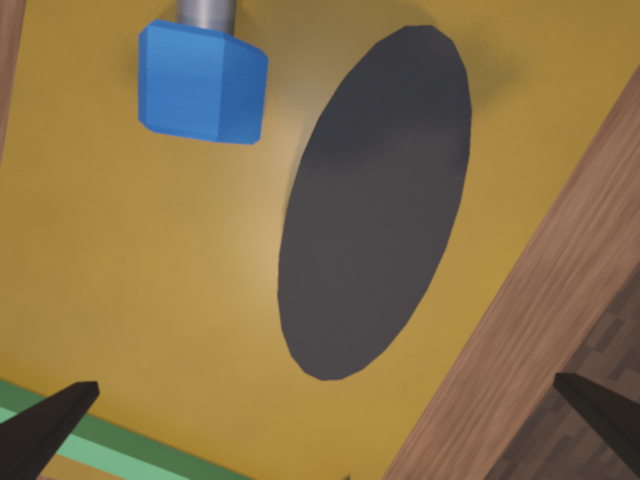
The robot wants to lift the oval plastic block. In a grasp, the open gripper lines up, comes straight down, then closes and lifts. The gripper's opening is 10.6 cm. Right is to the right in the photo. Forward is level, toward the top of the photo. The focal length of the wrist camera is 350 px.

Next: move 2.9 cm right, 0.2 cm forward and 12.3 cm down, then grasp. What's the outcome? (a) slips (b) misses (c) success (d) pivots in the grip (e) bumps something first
c
